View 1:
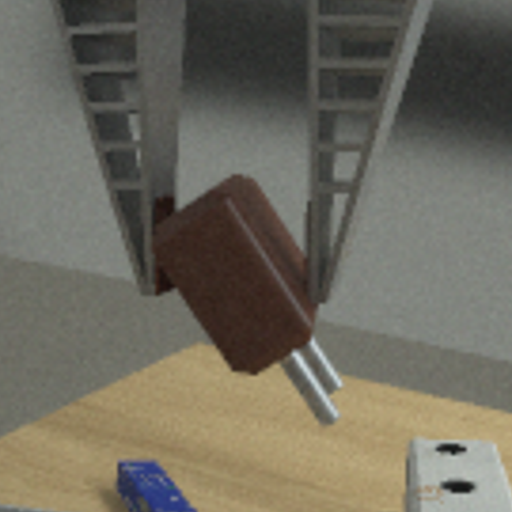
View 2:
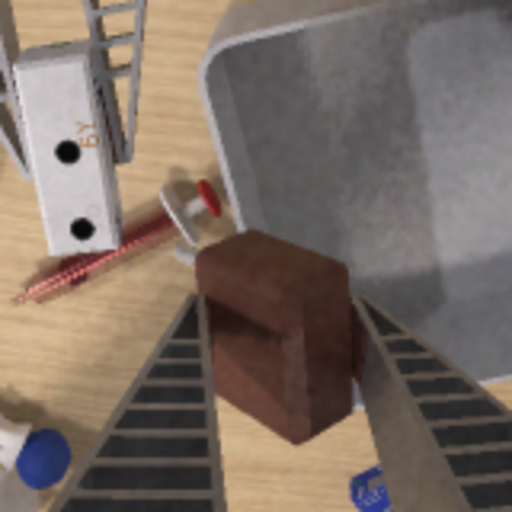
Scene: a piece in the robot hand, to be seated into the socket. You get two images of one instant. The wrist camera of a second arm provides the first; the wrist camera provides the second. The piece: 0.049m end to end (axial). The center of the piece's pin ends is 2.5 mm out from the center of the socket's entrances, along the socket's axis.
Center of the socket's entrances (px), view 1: (454, 466)
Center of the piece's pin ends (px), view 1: (334, 405)
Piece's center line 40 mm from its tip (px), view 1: (221, 235)
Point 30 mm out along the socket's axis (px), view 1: (464, 293)
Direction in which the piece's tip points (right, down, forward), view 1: [0.53, 0.81, 0.26]
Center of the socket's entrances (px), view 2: (75, 191)
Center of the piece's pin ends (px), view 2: (186, 288)
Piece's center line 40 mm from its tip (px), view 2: (299, 347)
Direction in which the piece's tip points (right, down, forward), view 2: [-0.53, -0.20, 0.82]
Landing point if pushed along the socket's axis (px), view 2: (186, 282)
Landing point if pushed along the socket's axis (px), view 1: (334, 417)
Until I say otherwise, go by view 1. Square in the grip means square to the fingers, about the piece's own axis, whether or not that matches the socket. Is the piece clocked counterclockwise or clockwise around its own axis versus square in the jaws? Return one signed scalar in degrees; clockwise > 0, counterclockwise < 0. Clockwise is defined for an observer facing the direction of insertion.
-10
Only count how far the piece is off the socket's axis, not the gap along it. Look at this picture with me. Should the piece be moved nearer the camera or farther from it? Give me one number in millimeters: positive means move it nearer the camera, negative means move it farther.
+26.1 mm
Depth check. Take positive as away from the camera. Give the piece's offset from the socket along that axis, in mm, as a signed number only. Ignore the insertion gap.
+26.1
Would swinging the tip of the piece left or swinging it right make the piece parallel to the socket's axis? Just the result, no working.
Left
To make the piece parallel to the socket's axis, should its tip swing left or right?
Left
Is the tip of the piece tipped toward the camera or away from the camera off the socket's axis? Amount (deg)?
Away, 5 degrees
